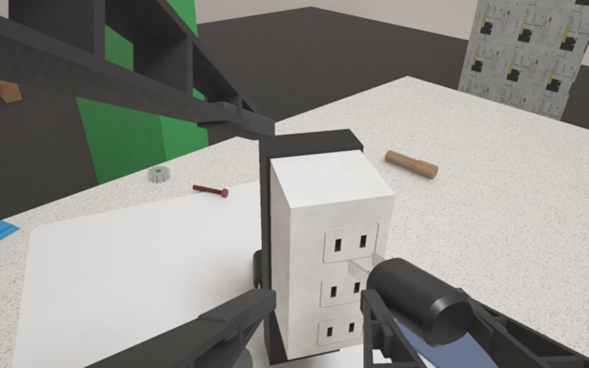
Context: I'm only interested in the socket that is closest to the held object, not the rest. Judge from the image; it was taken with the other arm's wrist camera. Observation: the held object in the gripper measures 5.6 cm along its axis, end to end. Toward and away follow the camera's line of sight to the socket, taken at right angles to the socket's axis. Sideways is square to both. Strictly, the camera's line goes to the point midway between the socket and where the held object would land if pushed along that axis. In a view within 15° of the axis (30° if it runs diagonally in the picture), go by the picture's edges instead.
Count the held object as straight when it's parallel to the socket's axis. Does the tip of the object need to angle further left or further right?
Further right
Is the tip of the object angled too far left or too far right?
Too far left
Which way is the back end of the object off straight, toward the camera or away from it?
Toward the camera, by 12°.
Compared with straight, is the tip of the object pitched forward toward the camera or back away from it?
The tip is pitched back away from the camera.
